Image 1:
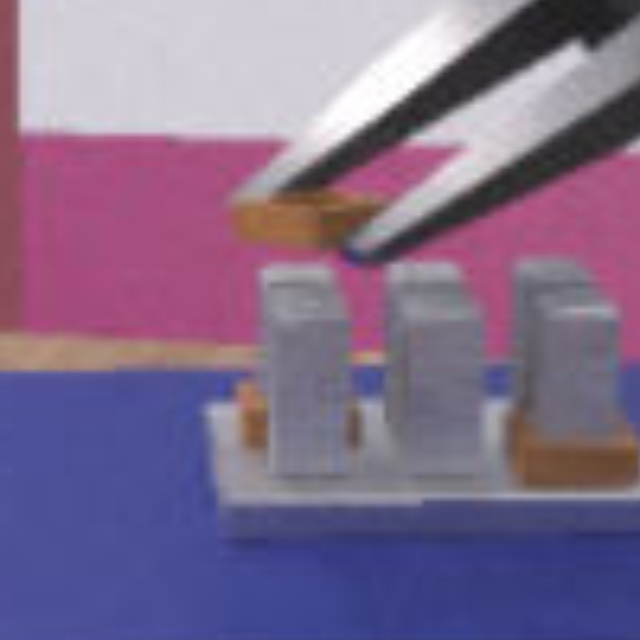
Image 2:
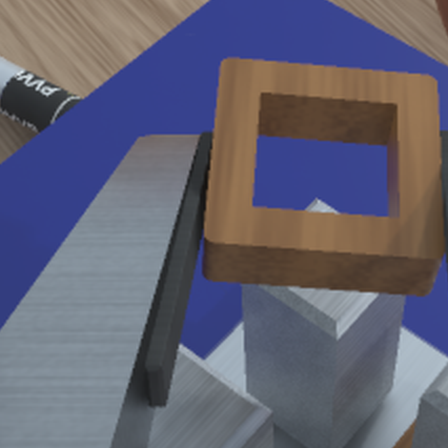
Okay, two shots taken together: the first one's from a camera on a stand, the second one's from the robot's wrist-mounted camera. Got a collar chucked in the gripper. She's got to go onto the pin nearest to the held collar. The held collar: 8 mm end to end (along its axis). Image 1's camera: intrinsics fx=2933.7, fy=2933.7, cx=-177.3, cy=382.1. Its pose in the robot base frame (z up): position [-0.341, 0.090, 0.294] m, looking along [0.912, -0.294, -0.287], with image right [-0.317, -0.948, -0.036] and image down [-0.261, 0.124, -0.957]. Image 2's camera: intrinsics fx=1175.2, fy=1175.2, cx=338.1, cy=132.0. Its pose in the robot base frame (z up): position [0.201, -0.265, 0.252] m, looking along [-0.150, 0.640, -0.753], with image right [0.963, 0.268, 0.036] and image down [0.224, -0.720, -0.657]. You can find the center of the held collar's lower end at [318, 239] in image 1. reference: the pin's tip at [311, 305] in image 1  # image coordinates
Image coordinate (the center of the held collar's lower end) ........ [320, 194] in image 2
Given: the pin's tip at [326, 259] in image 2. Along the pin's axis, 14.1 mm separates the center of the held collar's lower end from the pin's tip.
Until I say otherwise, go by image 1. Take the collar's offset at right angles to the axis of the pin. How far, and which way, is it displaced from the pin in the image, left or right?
1.4 mm right
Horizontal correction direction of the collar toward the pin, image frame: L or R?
L
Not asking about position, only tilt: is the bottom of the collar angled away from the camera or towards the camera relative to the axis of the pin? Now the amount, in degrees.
towards, 6 degrees
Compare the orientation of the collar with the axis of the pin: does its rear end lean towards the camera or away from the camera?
away
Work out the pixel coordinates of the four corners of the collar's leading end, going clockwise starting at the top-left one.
[231, 239], [322, 226], [406, 238], [315, 252]
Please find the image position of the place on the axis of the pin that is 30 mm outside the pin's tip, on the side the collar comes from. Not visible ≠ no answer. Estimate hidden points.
[312, 162]
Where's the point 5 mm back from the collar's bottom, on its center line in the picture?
[318, 214]
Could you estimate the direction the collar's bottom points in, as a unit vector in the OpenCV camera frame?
[0.03, 0.98, 0.19]
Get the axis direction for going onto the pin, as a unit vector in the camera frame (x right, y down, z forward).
[0.04, 0.96, 0.29]
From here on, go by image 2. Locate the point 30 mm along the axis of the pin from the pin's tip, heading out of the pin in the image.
[334, 93]
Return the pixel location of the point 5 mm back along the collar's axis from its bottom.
[324, 168]
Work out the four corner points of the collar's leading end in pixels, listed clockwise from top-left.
[218, 100], [425, 118], [432, 298], [200, 281]
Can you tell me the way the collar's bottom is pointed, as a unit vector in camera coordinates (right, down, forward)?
[-0.11, 0.61, 0.78]
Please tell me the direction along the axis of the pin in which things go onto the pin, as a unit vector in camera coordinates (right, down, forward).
[-0.04, 0.66, 0.75]
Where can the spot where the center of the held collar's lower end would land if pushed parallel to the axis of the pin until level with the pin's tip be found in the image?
[317, 265]
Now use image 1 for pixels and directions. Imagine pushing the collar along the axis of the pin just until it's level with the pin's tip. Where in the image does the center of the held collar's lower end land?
[318, 305]
